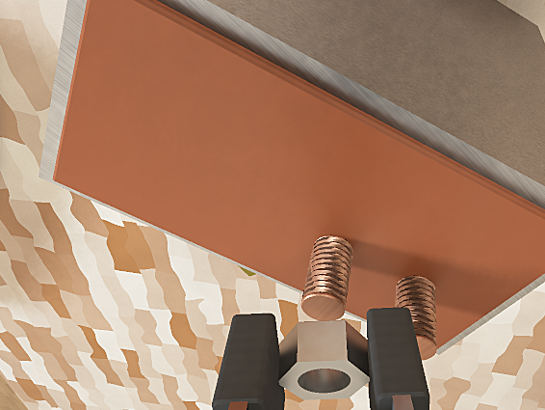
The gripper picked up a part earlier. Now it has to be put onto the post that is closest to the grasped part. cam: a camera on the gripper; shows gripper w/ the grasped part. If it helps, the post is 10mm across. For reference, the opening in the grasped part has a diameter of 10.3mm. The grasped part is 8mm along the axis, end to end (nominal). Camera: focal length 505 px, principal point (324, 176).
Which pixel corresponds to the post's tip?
(322, 309)

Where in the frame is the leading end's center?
(323, 341)

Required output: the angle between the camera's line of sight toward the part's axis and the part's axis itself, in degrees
61°

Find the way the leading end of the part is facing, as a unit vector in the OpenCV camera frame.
[-0.02, -0.68, 0.74]

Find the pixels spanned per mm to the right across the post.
4.7

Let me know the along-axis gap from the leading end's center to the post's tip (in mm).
7 mm

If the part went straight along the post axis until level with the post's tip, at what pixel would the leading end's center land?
(328, 314)

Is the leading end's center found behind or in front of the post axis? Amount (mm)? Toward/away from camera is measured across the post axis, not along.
behind, 2 mm

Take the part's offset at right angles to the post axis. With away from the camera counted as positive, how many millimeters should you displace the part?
-2 mm

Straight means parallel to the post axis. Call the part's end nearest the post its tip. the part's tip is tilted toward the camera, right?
yes

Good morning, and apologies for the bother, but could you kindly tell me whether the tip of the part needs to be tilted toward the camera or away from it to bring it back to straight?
Away

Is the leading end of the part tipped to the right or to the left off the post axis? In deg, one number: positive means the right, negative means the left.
-10

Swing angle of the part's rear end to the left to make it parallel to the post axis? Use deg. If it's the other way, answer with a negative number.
10
